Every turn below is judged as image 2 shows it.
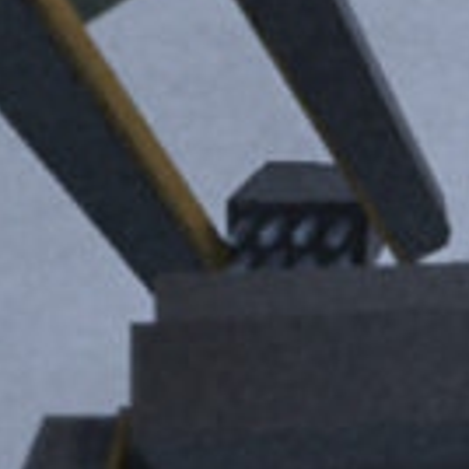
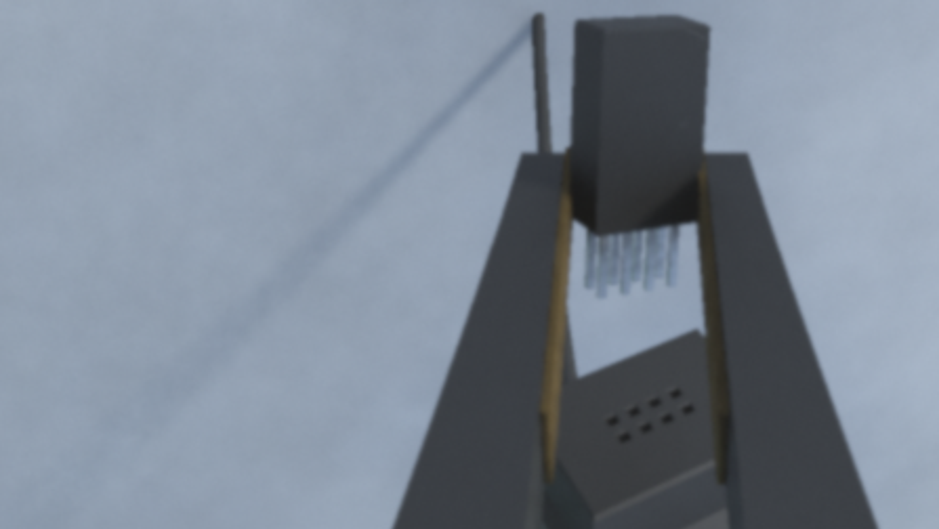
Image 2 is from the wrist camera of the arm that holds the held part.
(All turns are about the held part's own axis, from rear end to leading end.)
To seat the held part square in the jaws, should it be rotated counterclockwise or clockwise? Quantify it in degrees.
28 deg clockwise
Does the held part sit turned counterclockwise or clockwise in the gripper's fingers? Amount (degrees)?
28 deg counterclockwise
